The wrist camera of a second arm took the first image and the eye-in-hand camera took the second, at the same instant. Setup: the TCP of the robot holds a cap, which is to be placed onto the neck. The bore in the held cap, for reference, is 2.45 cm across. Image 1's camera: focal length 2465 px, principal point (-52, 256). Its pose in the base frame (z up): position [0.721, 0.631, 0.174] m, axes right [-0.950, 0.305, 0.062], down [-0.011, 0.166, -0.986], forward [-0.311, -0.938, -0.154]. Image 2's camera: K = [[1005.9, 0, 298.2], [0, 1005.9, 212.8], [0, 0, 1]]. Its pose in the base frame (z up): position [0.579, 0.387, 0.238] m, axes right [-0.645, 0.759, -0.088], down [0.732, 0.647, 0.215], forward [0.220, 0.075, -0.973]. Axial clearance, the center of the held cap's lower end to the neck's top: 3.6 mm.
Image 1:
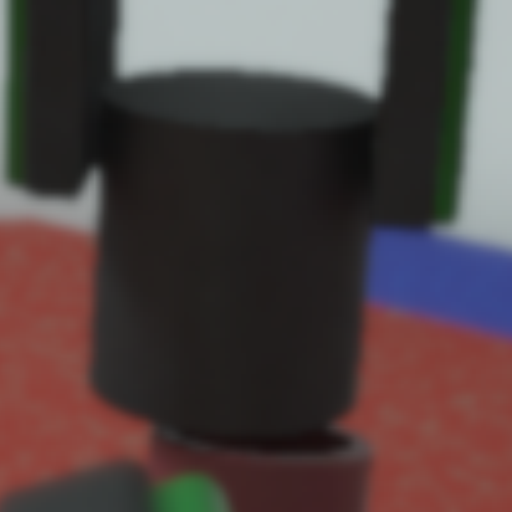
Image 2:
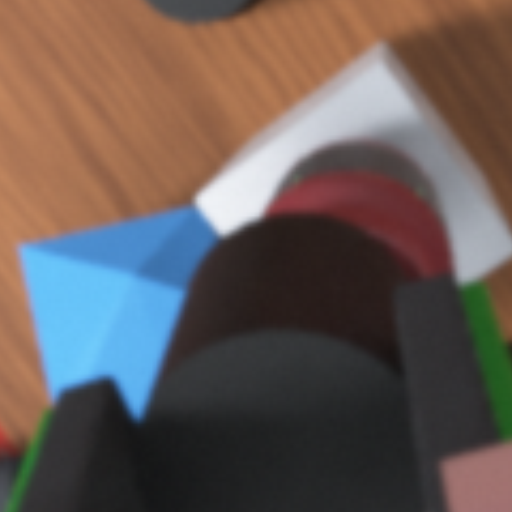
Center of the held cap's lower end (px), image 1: (222, 390)
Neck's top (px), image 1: (261, 434)
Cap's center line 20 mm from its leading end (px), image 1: (235, 202)
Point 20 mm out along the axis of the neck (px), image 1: (278, 240)
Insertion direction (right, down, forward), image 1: [-0.06, 0.99, 0.15]
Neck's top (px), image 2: (342, 315)
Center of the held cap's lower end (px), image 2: (299, 319)
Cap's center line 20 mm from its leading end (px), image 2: (291, 406)
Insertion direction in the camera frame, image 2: [0.09, -0.22, 0.97]
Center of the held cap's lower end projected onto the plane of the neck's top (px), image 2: (301, 310)
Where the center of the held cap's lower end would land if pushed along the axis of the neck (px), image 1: (219, 424)

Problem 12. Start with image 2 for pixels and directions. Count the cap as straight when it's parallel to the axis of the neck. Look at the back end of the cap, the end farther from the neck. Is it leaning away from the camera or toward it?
Away

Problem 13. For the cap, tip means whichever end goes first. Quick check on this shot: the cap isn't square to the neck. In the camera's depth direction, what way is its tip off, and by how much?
Toward the camera, 6.7°

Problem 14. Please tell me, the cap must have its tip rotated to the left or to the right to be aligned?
To the right.

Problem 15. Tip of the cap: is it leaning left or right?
Left.
